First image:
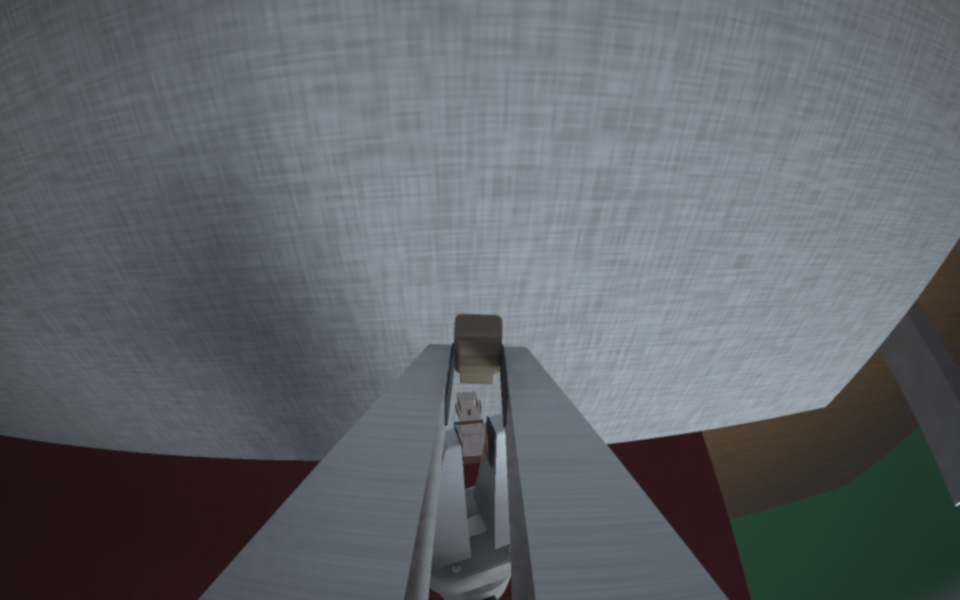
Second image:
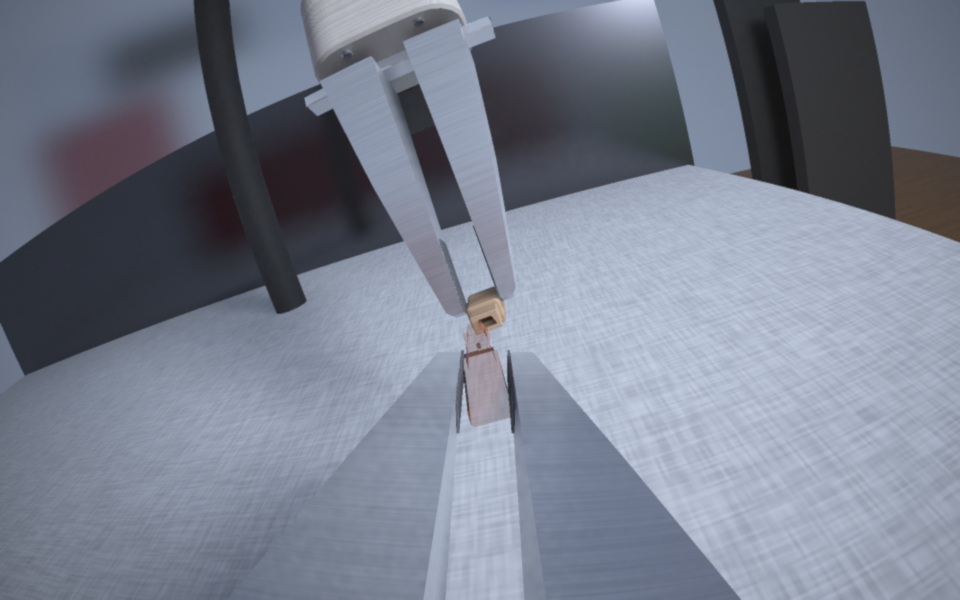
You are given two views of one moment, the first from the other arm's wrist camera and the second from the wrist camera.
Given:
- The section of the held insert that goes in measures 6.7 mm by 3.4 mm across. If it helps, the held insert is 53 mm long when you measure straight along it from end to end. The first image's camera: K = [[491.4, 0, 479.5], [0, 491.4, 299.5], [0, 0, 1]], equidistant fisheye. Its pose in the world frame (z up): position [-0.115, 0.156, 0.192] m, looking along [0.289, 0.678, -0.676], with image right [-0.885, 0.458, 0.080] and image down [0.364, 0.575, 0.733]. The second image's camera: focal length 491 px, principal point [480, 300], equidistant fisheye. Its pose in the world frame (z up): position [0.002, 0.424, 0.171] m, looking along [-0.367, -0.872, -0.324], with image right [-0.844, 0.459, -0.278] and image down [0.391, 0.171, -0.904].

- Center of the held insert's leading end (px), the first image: [466, 396]
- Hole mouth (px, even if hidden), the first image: [476, 375]
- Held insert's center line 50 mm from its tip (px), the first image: [475, 454]
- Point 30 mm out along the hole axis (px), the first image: [475, 422]
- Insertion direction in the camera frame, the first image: [0.02, -0.70, -0.72]
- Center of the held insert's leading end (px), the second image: [474, 326]
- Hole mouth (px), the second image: [486, 322]
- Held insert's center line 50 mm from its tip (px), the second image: [489, 407]
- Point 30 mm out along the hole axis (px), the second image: [486, 357]
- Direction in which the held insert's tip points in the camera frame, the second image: [-0.08, -0.36, 0.93]
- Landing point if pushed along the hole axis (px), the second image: [475, 318]
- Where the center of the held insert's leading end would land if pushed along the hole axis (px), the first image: [466, 382]
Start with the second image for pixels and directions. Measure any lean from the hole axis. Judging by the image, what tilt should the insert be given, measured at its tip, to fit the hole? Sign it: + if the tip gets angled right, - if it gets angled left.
5°
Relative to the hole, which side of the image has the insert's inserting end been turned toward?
Left
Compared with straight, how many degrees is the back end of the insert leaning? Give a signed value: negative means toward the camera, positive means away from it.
+2°
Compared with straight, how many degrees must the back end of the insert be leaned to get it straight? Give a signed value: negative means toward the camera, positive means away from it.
-2°
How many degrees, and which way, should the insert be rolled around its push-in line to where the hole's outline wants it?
7° counterclockwise.
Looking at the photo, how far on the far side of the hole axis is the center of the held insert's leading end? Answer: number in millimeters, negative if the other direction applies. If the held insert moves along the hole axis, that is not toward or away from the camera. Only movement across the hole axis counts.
-1.3
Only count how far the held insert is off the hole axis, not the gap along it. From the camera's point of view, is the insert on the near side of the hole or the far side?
The near side.
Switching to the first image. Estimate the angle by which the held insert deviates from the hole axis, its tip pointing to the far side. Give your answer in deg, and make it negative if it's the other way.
-4
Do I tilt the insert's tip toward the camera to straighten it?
No.
